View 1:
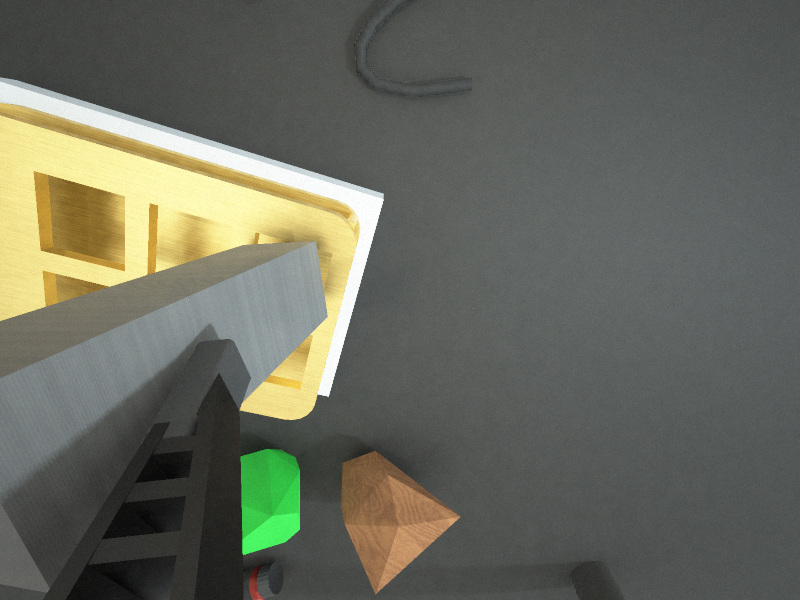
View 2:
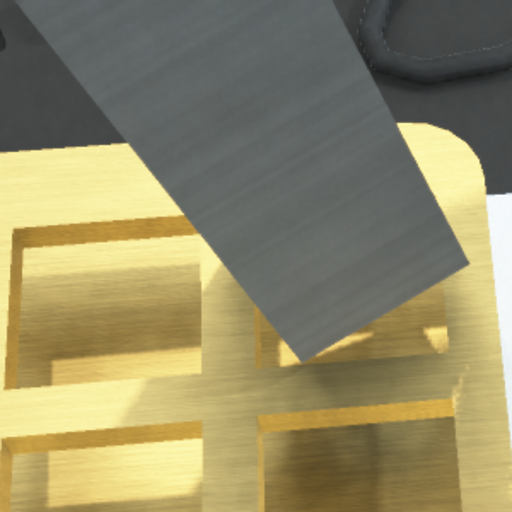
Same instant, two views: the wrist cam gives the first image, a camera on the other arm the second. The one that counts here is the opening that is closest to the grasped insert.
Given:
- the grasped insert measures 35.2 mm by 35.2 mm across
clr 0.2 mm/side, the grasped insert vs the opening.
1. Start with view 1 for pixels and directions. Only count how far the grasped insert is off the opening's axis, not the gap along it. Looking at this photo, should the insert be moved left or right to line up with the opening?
It should be moved left.
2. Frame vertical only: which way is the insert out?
Toward the top
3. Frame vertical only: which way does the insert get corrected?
Toward the bottom
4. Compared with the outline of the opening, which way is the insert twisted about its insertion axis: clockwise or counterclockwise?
It's twisted counterclockwise.
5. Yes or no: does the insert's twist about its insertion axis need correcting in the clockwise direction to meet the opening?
Yes
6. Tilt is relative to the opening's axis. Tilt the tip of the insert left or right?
Left
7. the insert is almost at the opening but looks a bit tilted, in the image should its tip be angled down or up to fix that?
its tip should be angled up.
